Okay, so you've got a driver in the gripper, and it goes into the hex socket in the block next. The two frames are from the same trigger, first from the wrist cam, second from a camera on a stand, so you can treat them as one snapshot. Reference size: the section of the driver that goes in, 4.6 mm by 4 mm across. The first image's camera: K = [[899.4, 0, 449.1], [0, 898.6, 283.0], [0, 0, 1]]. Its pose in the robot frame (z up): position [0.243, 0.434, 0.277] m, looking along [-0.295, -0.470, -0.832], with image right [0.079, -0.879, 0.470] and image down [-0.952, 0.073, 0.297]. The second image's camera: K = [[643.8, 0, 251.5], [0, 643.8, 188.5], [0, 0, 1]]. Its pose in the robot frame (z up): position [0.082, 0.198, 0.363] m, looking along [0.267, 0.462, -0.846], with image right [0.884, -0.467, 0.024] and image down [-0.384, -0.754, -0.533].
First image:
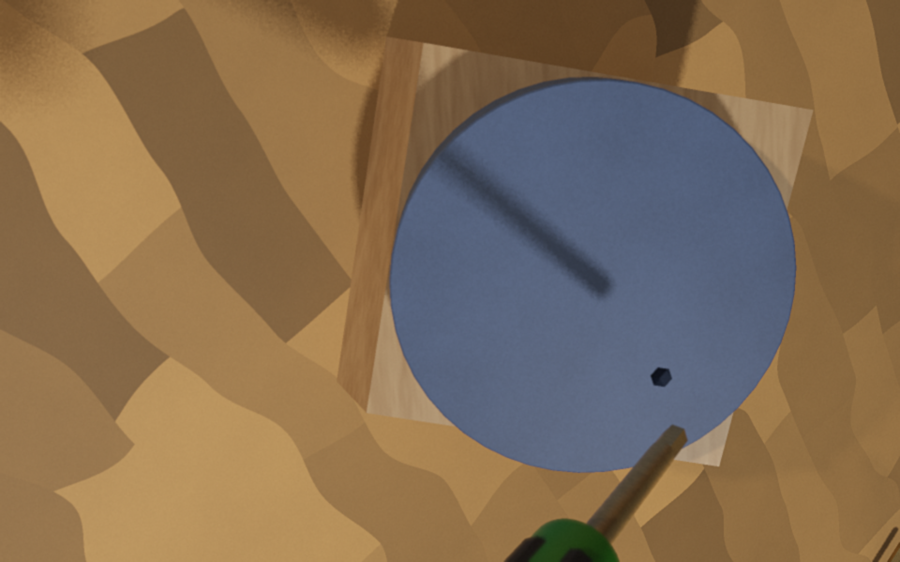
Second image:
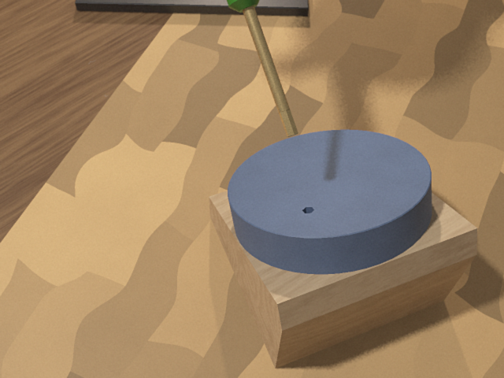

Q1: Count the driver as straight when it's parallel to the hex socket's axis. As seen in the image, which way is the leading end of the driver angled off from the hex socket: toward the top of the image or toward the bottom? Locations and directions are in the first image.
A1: bottom
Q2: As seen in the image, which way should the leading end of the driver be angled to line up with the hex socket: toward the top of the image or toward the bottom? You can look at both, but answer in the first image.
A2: top
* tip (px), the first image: (676, 435)
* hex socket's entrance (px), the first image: (661, 377)
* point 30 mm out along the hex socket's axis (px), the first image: (698, 433)
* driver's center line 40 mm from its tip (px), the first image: (606, 524)
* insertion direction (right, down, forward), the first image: [-0.01, -0.25, 0.97]
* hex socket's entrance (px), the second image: (308, 210)
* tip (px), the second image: (292, 135)
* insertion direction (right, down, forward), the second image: [0.16, 0.84, 0.52]
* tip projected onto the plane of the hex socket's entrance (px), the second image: (302, 204)
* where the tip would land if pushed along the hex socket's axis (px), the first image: (639, 375)
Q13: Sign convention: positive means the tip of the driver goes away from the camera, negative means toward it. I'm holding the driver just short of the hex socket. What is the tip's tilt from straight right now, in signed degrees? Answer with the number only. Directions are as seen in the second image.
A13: -27
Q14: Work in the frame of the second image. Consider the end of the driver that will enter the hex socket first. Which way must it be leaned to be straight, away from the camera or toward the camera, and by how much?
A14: Away from the camera, 27°
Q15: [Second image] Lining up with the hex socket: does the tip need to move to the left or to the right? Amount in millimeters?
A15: right, 2 mm
